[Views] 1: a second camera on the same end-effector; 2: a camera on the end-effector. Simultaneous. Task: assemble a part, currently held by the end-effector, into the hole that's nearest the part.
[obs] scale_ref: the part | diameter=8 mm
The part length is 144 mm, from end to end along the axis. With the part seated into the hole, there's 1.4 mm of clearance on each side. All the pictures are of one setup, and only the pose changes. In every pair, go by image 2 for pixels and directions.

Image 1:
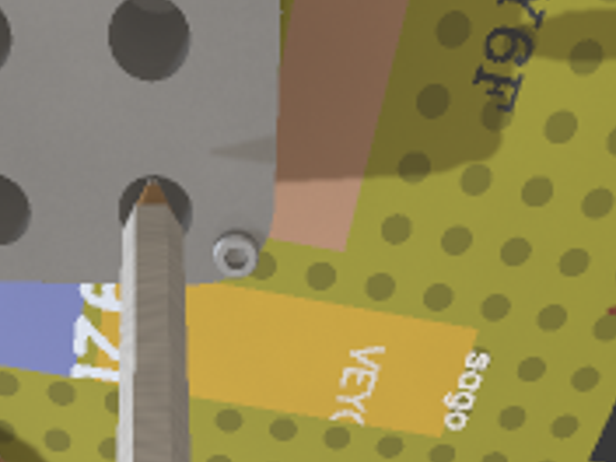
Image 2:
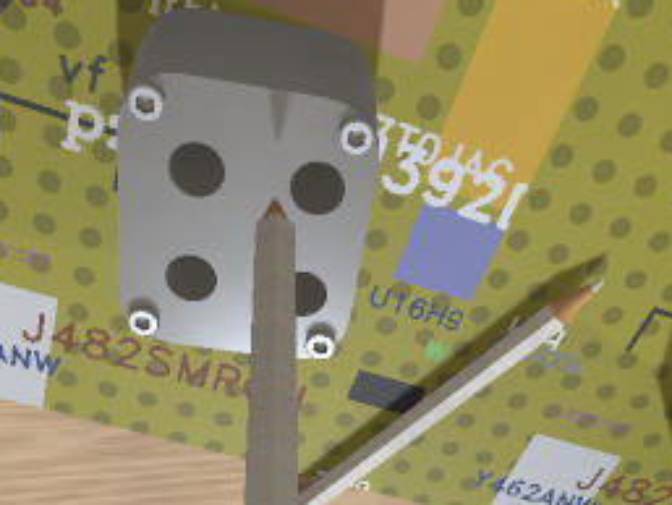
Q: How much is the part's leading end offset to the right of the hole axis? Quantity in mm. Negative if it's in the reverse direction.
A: -8.1
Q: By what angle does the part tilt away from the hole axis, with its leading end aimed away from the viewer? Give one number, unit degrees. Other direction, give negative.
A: +2
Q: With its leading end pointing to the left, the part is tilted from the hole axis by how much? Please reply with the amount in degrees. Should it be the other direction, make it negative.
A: +2
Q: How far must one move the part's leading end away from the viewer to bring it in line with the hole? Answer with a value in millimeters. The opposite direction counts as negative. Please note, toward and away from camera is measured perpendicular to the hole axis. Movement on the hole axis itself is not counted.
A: +0.8
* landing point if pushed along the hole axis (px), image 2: [276, 181]

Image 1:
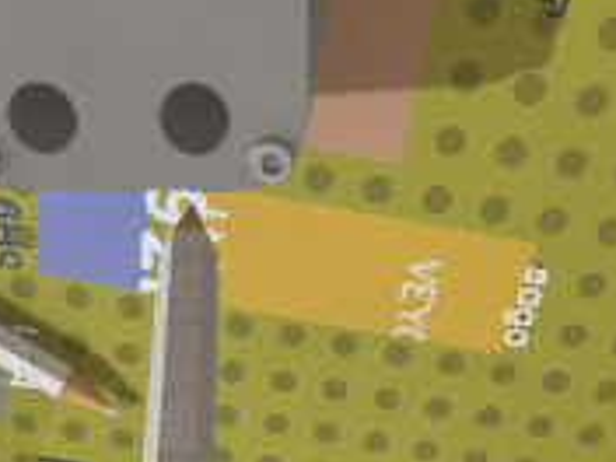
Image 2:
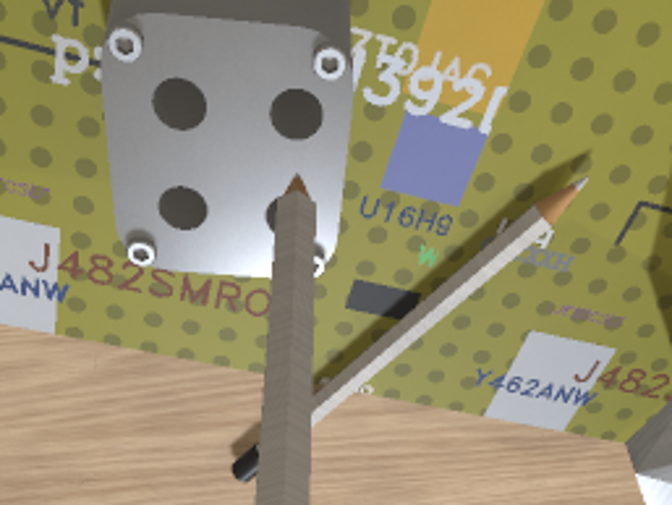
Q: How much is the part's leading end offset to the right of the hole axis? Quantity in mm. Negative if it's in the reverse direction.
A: +0.3
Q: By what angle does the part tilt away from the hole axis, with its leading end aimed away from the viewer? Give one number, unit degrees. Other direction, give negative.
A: +7
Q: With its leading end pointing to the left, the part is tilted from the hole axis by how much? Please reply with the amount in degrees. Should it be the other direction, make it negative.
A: -1
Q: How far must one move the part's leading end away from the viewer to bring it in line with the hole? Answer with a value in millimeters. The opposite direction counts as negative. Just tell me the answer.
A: +2.9
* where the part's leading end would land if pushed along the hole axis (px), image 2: [297, 101]
